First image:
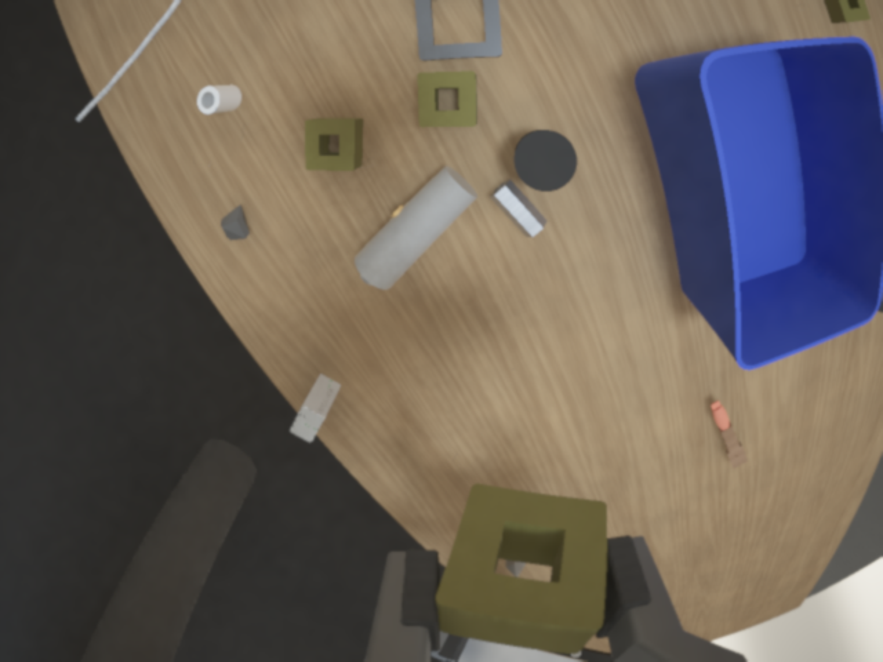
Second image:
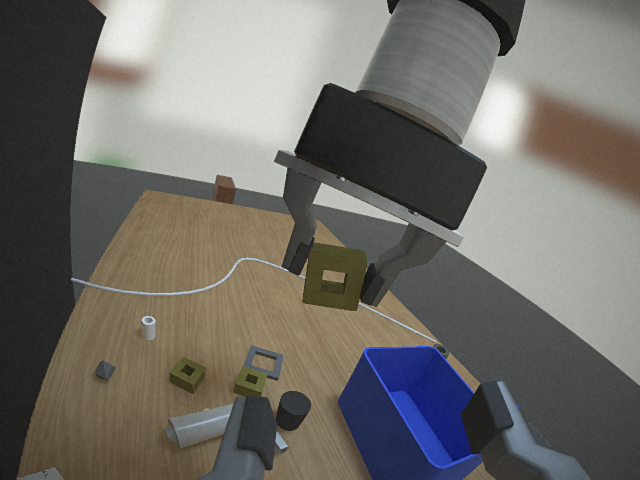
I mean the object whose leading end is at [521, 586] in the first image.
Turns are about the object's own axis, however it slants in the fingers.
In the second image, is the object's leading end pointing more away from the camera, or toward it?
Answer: toward

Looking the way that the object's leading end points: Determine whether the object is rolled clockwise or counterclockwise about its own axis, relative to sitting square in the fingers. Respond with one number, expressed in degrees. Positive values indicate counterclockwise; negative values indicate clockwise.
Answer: -15

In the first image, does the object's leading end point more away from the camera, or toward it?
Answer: away

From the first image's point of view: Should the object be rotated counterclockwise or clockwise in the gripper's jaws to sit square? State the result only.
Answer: counterclockwise
